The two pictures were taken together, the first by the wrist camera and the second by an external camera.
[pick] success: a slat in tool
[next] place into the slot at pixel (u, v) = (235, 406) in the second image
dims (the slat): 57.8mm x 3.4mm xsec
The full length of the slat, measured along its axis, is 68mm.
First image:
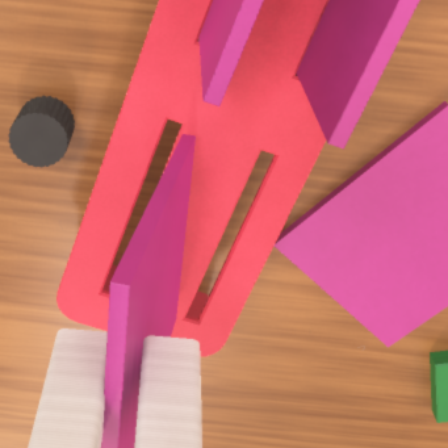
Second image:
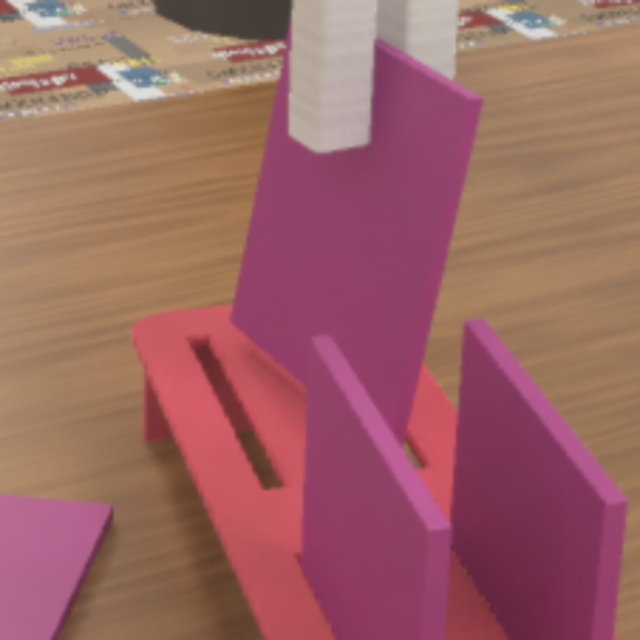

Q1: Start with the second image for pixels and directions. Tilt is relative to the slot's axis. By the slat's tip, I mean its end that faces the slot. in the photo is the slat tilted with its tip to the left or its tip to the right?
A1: left
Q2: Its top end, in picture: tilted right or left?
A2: right
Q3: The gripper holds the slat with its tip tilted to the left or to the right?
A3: The tip is tilted to the left.
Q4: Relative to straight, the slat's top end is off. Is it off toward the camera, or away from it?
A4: away
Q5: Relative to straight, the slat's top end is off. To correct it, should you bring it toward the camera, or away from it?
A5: toward
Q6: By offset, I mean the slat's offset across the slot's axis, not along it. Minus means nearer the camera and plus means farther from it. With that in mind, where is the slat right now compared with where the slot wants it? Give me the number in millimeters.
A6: +3.5 mm
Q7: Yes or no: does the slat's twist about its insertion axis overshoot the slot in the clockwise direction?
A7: No
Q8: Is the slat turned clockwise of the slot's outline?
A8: No.
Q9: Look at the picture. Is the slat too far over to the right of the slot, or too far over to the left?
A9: right
